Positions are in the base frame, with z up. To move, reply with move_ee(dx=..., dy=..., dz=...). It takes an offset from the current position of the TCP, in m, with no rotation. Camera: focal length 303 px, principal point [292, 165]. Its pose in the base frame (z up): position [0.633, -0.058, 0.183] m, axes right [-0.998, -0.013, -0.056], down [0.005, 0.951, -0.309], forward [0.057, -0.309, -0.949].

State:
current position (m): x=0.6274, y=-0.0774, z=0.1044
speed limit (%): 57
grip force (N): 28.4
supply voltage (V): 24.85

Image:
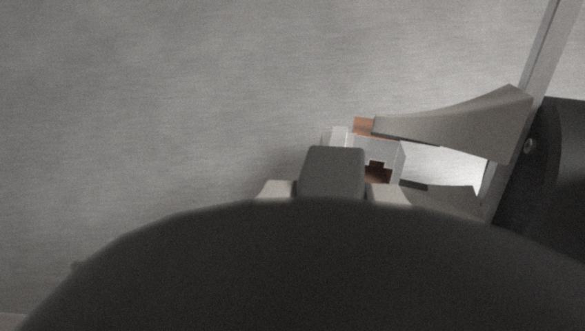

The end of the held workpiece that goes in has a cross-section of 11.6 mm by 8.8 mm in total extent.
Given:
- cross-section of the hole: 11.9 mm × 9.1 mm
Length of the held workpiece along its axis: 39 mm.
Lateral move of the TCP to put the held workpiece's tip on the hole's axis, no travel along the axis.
move_ee(dx=-0.0126, dy=0.0111, dz=-0.0076)
